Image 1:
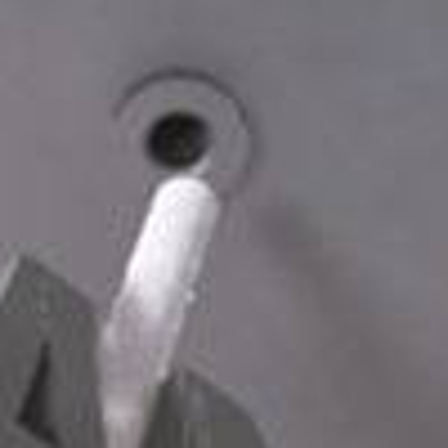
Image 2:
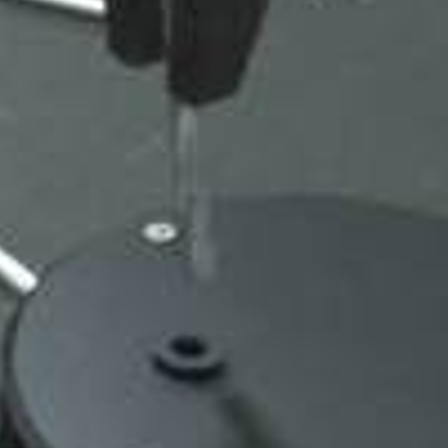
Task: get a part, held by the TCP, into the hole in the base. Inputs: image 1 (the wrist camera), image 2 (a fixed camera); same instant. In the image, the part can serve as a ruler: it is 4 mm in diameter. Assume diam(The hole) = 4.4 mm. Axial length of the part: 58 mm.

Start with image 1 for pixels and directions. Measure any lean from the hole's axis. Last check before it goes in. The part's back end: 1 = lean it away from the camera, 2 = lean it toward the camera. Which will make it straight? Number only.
1
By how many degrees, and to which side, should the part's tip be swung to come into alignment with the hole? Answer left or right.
9.1 degrees, left
